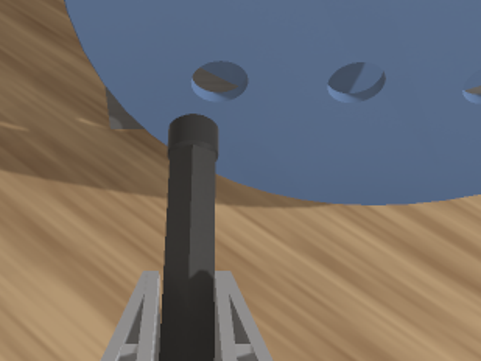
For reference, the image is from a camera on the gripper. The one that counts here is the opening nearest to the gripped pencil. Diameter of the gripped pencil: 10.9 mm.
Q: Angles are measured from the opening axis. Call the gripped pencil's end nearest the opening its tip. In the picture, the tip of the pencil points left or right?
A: right

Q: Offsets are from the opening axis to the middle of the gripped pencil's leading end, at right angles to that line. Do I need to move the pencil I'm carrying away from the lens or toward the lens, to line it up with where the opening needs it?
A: I need to move it toward the lens.

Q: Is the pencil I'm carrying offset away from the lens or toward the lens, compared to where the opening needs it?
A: It's offset away from the lens.

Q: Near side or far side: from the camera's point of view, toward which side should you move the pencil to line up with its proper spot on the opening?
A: Near side

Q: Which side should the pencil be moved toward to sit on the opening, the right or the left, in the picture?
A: right

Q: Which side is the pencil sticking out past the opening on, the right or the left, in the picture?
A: left

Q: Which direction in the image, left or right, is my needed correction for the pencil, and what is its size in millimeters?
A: Right, 6.1 mm

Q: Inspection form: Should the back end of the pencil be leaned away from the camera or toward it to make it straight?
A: The back end should be leaned 4° toward the camera.

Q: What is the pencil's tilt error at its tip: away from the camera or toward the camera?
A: The tip is off by 4° toward the camera.

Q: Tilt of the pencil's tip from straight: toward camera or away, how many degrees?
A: Toward, 4°
